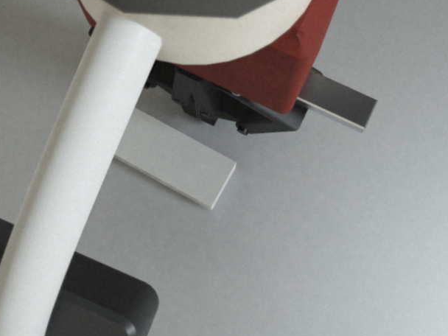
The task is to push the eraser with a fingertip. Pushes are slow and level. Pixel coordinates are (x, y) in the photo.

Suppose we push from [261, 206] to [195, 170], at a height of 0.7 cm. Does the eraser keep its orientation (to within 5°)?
Yes
